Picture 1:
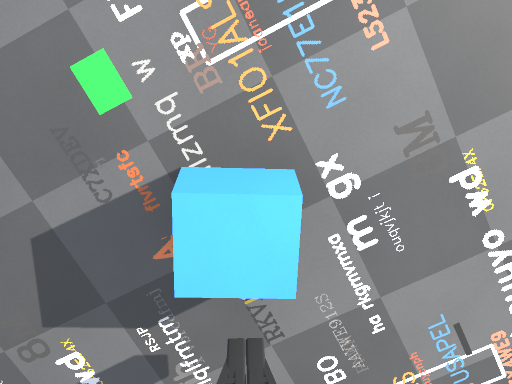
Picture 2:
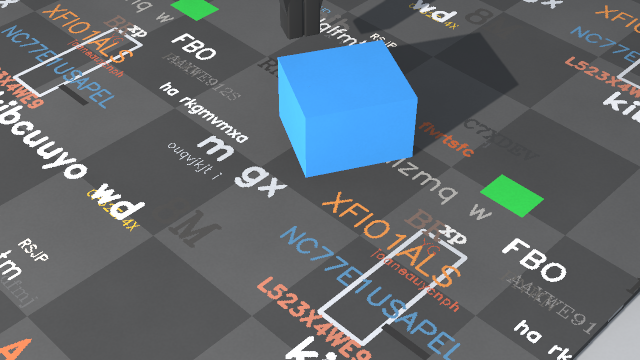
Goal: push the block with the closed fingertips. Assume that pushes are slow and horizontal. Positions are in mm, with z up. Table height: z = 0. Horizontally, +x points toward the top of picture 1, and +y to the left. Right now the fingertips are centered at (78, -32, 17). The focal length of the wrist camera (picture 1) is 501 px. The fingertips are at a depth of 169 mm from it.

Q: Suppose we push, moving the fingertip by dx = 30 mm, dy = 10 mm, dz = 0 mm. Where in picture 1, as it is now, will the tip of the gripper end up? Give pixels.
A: (213, 271)

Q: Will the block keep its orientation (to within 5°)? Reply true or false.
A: false

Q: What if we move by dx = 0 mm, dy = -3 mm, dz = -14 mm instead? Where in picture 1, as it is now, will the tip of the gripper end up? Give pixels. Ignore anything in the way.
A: (254, 324)
